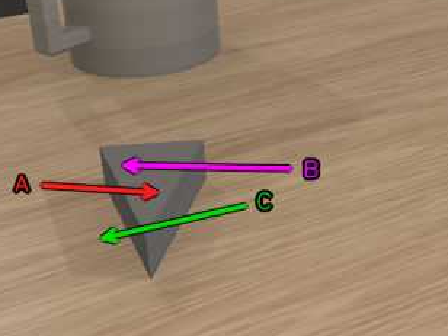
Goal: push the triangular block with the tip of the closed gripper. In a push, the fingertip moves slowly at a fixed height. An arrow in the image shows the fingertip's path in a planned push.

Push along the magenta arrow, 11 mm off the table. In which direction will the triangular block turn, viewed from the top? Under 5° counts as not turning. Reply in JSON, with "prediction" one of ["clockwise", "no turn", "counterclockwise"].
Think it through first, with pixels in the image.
The push goes from (289, 168) to (124, 165).
In the image, it goes mostly left.
The center of mass is at (152, 190). Projected to the push's height, it's at (151, 183).
The push's line passes above the center of mass.
Pushing left, above the center of mass, turns it counterclockwise.
Answer: {"prediction": "counterclockwise"}
